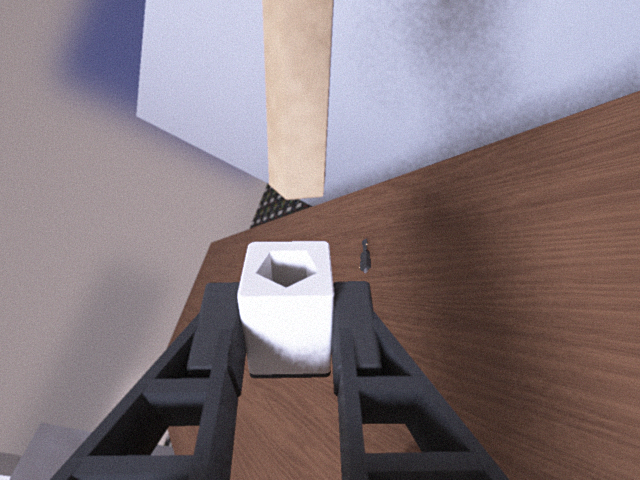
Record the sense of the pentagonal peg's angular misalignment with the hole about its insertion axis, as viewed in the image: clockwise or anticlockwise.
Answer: clockwise
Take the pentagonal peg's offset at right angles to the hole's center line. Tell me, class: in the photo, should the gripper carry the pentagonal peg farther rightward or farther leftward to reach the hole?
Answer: It should carry it farther leftward.
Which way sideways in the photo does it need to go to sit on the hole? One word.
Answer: left
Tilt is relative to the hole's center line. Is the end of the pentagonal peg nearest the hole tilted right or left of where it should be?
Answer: left
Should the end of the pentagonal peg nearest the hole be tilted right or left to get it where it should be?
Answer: right
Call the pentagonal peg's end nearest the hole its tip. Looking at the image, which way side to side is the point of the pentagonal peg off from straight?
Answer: Left
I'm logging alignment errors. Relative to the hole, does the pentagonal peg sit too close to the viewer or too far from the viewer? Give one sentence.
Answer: It sits too far from the viewer.
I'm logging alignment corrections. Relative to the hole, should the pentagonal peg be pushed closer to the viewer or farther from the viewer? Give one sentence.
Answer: It should be pushed closer to the viewer.
